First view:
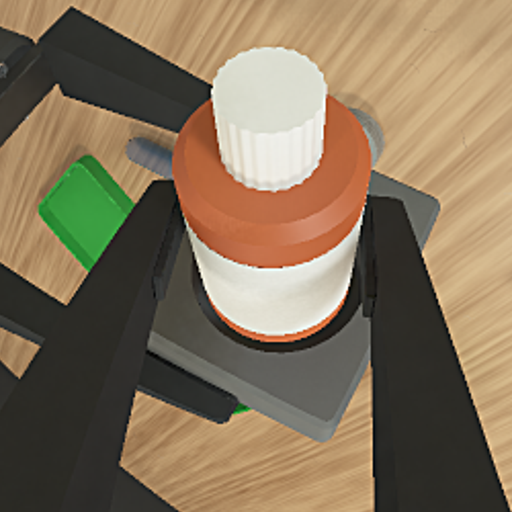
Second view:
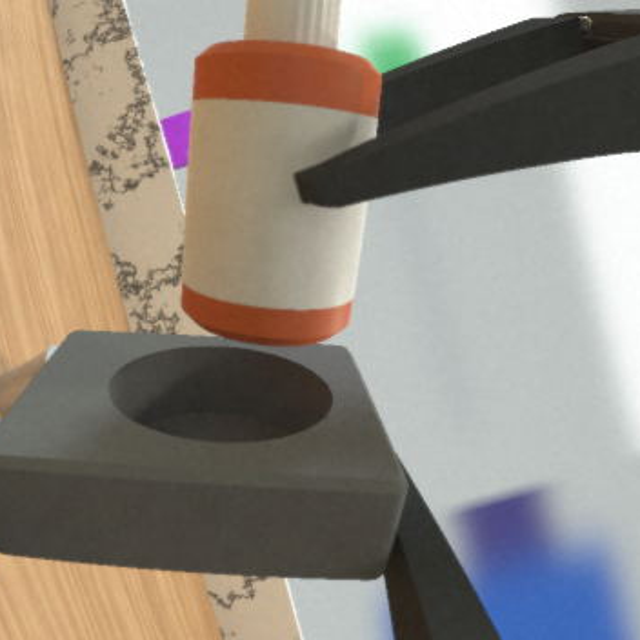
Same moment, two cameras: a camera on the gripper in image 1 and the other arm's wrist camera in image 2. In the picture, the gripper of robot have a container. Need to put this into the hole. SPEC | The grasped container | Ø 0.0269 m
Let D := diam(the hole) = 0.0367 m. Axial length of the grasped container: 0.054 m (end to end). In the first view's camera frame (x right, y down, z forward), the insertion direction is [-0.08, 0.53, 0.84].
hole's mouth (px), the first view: (279, 268)
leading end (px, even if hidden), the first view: (277, 277)
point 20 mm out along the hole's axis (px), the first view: (279, 221)
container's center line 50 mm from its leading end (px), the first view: (269, 109)
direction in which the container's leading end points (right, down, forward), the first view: [-0.06, 0.53, 0.85]
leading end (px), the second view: (264, 319)
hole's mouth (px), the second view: (221, 385)
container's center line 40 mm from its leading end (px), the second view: (288, 66)
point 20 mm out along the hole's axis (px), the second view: (228, 265)
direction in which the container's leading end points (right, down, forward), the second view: [-0.07, 0.86, 0.51]
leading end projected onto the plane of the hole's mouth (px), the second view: (259, 381)
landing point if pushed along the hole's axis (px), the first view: (277, 299)

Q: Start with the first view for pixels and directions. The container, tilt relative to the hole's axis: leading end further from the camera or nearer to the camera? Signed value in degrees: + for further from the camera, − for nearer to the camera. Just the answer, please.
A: 0.3

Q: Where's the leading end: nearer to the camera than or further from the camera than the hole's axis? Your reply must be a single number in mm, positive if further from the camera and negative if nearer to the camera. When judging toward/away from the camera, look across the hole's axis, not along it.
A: -6.9

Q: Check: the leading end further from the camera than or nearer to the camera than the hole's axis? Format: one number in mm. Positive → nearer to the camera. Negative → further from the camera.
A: 6.9
